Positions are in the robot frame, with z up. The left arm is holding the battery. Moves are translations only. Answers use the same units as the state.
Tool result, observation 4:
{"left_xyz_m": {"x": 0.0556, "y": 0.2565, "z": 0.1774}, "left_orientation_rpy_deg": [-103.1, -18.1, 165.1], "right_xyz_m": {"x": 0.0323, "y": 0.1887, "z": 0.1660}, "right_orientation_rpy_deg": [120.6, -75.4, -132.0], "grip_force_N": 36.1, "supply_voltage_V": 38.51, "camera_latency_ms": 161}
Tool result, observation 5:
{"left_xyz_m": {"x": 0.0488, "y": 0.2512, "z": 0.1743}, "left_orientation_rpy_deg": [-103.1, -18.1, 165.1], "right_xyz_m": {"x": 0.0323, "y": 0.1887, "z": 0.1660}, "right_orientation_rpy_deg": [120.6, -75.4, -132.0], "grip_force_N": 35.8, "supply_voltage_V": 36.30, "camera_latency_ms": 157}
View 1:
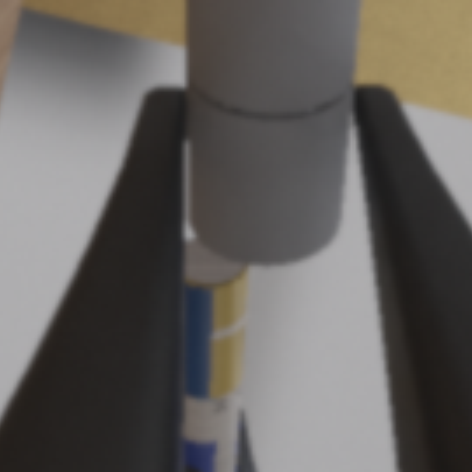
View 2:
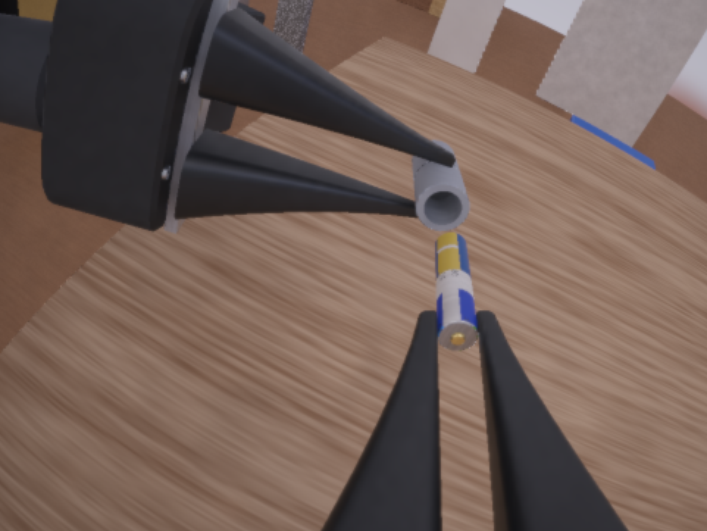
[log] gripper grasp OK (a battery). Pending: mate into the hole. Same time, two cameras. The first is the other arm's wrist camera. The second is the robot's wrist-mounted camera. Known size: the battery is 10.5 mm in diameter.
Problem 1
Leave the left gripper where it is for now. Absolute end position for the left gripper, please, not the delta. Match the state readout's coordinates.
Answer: {"x": 0.0488, "y": 0.2512, "z": 0.1743}
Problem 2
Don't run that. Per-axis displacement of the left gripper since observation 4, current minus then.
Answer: {"x": -0.0068, "y": -0.0053, "z": -0.0031}
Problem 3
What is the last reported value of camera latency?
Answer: 157 ms
